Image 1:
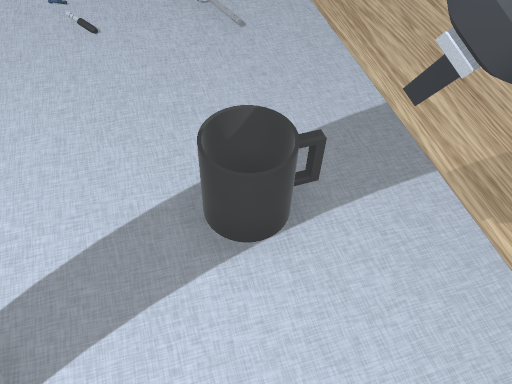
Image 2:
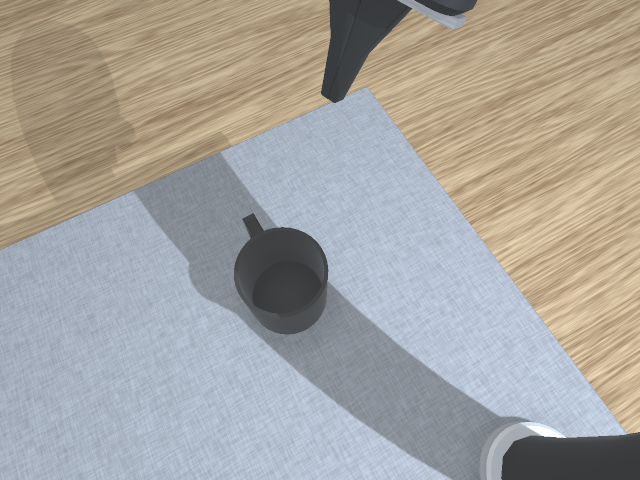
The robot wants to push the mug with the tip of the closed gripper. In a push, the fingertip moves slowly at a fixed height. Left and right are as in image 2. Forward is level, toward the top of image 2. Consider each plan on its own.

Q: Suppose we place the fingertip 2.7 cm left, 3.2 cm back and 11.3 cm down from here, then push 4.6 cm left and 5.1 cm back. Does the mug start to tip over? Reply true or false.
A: false

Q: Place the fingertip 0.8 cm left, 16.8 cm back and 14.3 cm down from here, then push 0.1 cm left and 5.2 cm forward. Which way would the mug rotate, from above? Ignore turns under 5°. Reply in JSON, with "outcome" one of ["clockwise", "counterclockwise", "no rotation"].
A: {"outcome": "counterclockwise"}

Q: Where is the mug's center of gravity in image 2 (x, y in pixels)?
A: (282, 281)

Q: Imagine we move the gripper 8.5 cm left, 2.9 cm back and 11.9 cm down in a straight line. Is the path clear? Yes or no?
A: Yes

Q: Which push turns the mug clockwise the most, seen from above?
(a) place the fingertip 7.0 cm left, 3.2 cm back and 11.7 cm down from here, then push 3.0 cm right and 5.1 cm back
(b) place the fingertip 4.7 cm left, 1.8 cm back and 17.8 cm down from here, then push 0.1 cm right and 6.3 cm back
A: (a)

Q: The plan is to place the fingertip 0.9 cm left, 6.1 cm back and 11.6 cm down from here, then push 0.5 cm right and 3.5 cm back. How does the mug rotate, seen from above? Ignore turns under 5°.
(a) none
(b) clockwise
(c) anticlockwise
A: b

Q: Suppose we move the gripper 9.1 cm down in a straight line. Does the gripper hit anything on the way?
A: No.
